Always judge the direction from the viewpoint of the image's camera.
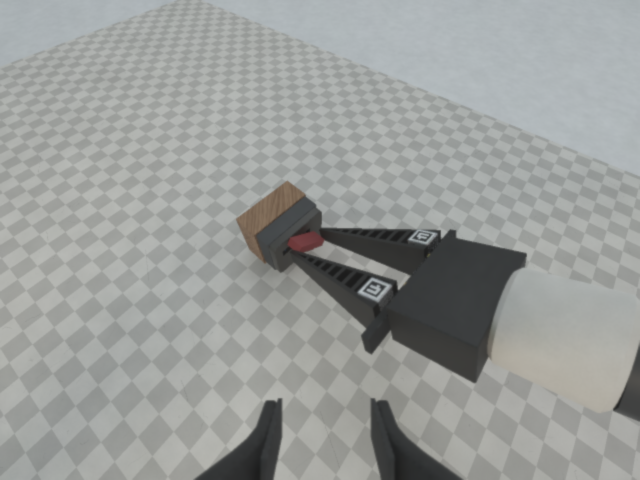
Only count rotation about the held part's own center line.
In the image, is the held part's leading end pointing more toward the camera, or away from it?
away
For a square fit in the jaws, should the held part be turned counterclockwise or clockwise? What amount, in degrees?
counterclockwise, 26°
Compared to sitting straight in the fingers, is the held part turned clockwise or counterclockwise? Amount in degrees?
clockwise, 26°
